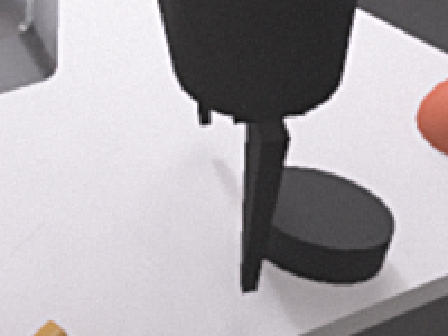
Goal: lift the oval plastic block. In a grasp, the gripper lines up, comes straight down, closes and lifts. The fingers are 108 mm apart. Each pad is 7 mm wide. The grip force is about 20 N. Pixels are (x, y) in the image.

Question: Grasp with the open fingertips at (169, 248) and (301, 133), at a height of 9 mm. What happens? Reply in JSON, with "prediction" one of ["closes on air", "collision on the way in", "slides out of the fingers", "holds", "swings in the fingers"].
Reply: {"prediction": "closes on air"}
